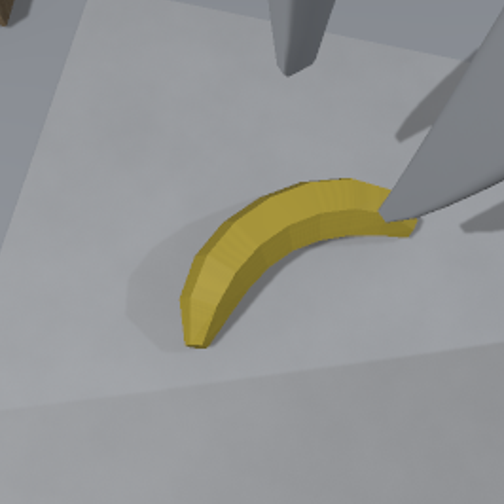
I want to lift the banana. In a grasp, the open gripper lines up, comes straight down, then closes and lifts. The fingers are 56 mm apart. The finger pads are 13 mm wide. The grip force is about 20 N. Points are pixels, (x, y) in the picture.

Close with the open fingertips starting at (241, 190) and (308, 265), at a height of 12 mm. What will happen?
It's held firmly, and lifts cleanly.
